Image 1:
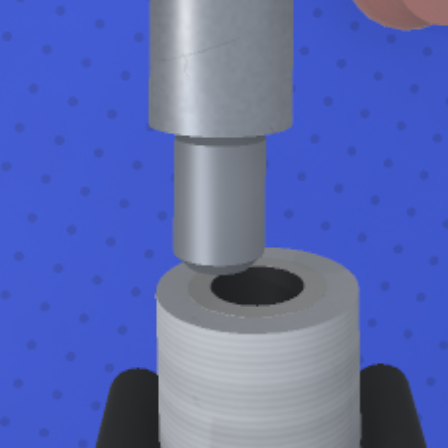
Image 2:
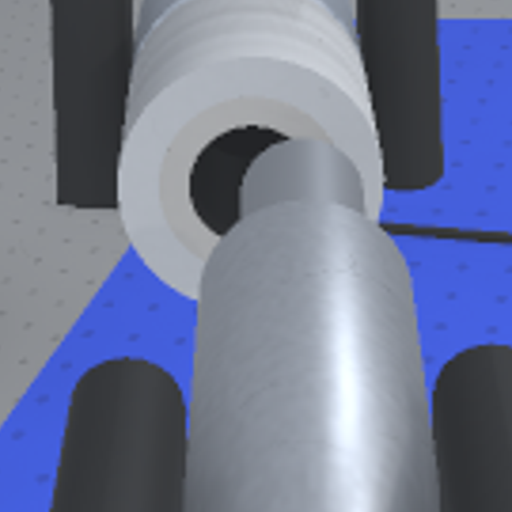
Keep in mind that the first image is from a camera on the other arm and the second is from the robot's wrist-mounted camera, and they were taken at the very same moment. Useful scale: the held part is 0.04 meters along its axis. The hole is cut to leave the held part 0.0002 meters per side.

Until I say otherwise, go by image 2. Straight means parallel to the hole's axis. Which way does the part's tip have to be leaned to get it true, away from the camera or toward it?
Away

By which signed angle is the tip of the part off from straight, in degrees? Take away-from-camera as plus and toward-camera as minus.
-3°

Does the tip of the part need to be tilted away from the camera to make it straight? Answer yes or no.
yes

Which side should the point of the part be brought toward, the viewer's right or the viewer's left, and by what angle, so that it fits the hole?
The viewer's left, 2°

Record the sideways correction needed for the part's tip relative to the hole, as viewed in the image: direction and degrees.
Left, 2°

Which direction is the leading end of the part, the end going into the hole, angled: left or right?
right

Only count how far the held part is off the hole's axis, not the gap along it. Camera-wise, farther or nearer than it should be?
Nearer

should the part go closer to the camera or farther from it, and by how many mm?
farther from the camera, 1 mm

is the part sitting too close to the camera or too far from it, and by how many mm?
too close to the camera, 1 mm

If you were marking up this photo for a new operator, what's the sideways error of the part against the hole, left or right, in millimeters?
Right, 4 mm

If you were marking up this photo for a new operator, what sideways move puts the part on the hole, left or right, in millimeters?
Left, 4 mm

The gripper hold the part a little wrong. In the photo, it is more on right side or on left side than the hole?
Right side
